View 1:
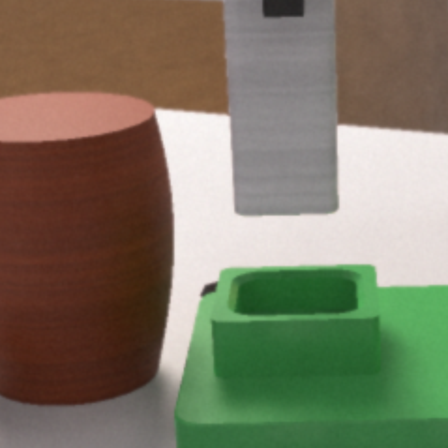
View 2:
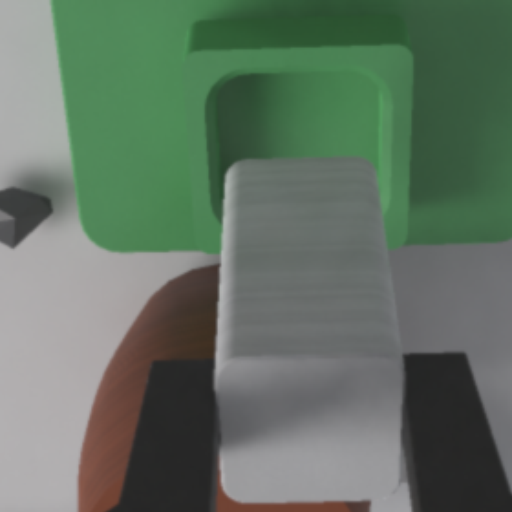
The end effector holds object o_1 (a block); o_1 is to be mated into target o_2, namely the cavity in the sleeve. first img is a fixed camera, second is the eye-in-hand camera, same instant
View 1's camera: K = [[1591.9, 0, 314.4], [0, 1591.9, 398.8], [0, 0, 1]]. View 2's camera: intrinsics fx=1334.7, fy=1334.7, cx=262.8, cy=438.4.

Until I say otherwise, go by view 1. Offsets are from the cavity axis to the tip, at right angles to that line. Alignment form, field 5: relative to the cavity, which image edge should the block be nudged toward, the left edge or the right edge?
Right edge
